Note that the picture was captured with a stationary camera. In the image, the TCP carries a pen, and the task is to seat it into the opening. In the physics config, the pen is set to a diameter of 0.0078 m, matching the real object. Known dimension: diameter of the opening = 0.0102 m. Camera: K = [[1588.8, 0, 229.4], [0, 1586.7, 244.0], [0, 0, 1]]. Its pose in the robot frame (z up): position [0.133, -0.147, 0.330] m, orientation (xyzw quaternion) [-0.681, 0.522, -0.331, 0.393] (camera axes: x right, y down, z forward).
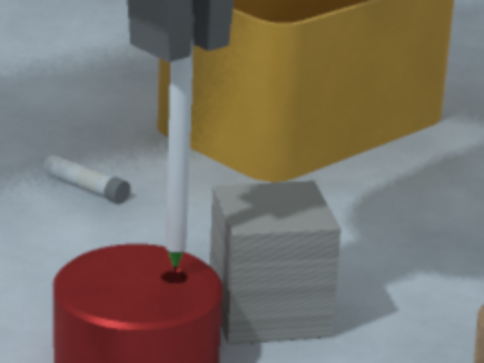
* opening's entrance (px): (174, 276)
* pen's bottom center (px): (175, 270)
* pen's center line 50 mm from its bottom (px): (179, 150)
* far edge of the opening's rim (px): (175, 269)
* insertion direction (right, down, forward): [-0.04, 0.88, 0.47]
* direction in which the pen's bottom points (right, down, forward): [-0.04, 0.88, 0.47]
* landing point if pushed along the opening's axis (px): (175, 275)

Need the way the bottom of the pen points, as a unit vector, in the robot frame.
[0.00, 0.00, -1.00]

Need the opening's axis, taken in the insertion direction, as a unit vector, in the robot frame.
[0.00, 0.00, -1.00]

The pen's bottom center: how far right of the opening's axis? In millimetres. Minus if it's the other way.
0.1
